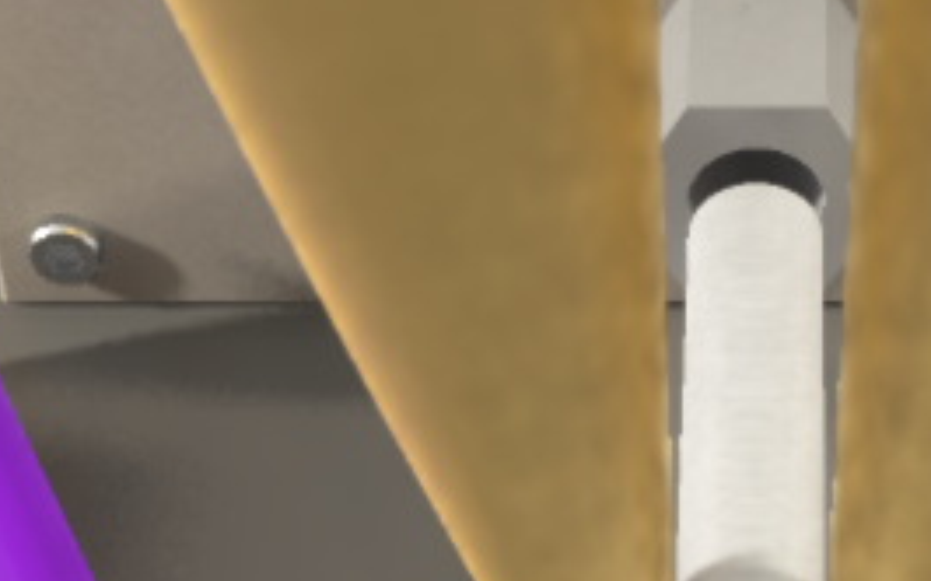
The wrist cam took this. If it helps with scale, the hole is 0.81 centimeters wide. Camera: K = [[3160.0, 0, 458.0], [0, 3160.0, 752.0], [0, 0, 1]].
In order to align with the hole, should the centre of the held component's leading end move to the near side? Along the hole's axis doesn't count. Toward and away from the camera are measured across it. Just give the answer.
No
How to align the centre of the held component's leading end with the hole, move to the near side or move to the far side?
Far side
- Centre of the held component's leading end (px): (755, 236)
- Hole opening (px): (755, 202)
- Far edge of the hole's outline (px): (754, 255)
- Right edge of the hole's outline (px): (823, 202)
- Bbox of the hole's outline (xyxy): [687, 148, 823, 255]
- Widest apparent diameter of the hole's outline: 136 px
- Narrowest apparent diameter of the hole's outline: 107 px
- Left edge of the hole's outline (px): (687, 203)
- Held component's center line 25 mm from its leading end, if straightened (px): (751, 544)
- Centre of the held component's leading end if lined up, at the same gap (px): (754, 280)
